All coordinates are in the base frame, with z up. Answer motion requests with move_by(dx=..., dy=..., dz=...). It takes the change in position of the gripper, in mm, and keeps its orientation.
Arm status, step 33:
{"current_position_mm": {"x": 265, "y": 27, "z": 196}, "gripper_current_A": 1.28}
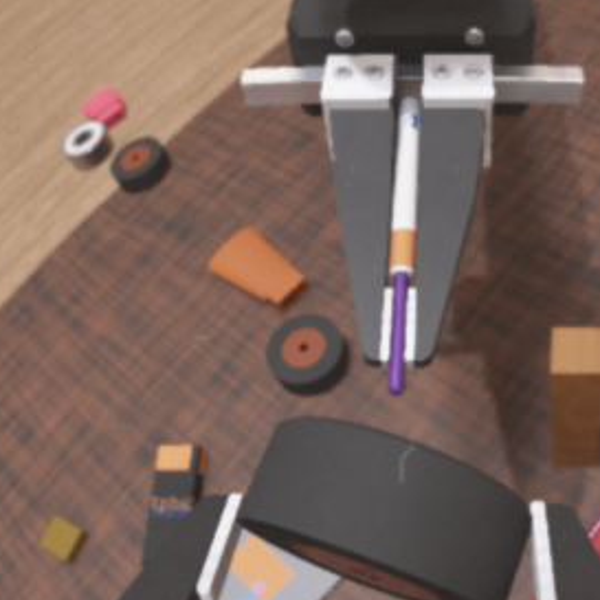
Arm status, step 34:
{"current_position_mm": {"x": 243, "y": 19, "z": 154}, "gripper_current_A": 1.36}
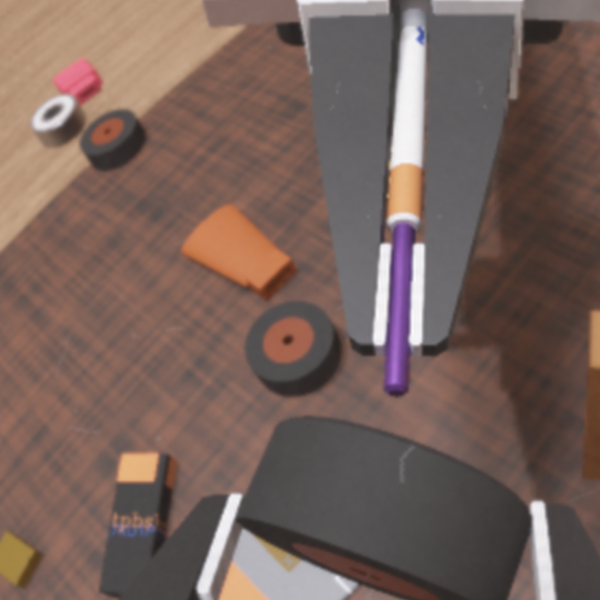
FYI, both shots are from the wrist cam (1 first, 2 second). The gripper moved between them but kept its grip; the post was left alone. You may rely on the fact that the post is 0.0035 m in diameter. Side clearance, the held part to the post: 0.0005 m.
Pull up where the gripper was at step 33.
{"x": 265, "y": 27, "z": 196}
